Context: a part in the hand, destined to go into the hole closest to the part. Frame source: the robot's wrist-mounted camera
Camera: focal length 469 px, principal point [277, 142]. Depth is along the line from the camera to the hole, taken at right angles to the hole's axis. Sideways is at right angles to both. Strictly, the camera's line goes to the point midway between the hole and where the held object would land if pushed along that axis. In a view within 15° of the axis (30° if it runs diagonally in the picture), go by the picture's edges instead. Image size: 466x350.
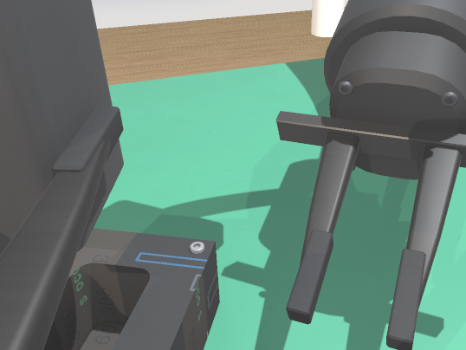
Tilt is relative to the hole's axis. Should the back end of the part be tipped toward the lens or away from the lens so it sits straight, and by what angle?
Away from the lens, 5°

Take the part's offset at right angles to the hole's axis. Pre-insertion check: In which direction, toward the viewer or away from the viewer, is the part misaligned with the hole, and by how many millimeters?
Toward the viewer, 1.3 mm

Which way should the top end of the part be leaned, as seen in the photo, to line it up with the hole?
Right

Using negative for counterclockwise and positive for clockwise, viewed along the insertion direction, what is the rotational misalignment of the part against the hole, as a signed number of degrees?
-9°

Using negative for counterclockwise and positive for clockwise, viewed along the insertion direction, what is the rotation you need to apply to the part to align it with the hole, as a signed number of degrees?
+9°

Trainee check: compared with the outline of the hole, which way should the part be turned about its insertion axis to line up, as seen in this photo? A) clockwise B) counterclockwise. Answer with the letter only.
A
